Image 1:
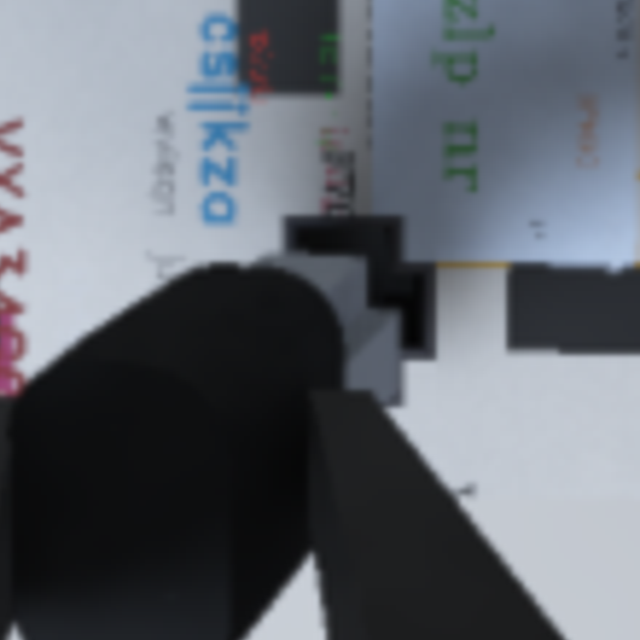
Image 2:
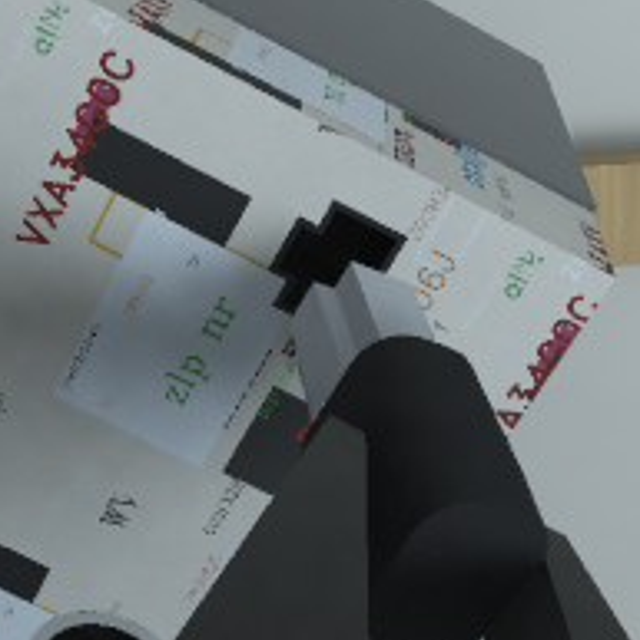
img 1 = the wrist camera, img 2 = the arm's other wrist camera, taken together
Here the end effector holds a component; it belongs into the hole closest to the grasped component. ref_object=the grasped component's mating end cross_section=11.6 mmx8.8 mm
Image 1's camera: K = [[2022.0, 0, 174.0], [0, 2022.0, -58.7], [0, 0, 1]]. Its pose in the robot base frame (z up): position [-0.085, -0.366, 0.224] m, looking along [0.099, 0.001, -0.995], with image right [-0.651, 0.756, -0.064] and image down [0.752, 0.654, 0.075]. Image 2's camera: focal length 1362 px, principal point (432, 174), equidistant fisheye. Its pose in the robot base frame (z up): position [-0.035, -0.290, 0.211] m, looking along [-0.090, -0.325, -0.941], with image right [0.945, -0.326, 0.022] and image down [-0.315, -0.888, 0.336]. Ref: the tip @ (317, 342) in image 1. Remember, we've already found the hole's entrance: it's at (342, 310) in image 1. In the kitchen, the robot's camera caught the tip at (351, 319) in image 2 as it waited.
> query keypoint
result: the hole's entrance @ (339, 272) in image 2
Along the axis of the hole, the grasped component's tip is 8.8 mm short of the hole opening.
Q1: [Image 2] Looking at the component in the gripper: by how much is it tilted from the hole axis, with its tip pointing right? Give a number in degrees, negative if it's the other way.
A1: -14
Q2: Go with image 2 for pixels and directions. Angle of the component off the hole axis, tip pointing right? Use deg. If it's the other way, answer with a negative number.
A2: -14
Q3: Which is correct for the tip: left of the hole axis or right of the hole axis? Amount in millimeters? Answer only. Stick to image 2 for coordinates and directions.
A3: 1.6 mm right
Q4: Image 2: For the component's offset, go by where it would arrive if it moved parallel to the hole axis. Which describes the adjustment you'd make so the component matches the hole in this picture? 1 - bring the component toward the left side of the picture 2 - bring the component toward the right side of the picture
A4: 1
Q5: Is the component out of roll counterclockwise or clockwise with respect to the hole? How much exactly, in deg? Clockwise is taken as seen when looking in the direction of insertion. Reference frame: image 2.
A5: 0°
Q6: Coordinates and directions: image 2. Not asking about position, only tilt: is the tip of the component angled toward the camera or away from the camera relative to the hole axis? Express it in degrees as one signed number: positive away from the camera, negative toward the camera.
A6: -7
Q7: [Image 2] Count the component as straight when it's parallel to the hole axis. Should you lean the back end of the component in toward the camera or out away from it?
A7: toward
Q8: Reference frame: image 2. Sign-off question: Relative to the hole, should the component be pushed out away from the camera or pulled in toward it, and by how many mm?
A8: In toward the camera, 0.9 mm
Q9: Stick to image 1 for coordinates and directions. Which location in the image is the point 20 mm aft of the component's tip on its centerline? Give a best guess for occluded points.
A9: (222, 430)
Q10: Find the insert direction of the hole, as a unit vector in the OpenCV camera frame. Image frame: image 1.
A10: [0.06, -0.08, 1.00]
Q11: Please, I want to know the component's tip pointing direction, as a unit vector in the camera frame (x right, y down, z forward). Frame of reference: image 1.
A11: [0.33, -0.06, 0.94]
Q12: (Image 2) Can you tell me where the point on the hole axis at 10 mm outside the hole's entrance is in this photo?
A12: (334, 314)
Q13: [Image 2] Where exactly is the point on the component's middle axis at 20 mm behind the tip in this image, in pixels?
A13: (399, 449)
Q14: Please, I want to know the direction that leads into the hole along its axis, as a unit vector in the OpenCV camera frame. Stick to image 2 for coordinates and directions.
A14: [-0.02, -0.34, 0.94]
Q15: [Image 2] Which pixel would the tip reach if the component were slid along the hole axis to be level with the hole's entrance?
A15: (354, 281)
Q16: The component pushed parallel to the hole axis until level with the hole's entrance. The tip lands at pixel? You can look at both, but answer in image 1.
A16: (316, 307)
